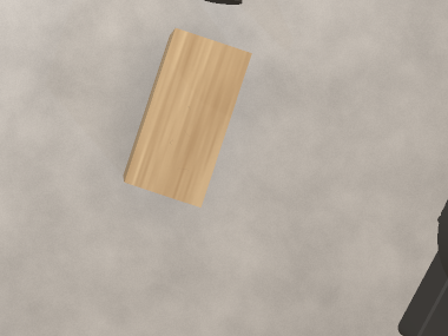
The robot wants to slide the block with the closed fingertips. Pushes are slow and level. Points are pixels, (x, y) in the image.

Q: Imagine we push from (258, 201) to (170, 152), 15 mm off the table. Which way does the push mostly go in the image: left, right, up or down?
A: left

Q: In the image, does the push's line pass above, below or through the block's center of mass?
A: Below it

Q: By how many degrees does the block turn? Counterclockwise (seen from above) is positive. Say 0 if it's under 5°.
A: -30
